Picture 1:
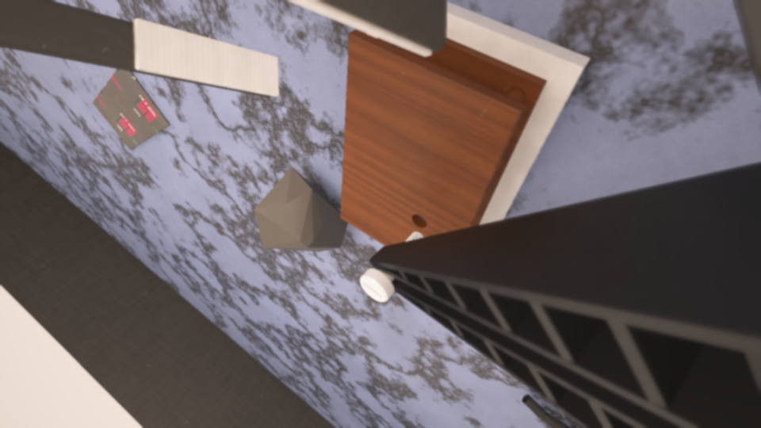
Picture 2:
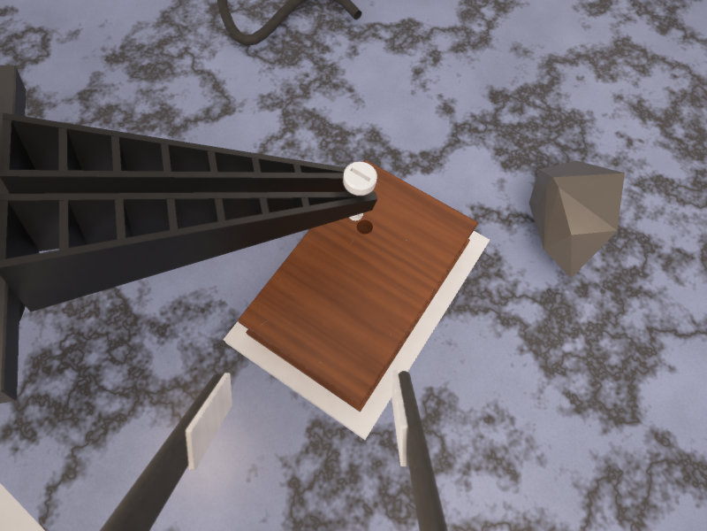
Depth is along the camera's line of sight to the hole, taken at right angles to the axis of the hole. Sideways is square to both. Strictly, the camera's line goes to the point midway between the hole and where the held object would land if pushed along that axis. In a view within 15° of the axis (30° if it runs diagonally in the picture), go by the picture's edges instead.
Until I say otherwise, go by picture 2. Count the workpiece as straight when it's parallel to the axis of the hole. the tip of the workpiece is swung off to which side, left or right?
left
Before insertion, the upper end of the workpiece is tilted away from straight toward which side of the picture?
Right
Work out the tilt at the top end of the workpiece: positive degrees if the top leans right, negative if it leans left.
+4°
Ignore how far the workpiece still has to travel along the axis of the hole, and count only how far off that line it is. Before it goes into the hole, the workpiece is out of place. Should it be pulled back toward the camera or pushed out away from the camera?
Pulled back
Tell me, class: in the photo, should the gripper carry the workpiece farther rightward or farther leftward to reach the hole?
It should carry it farther rightward.
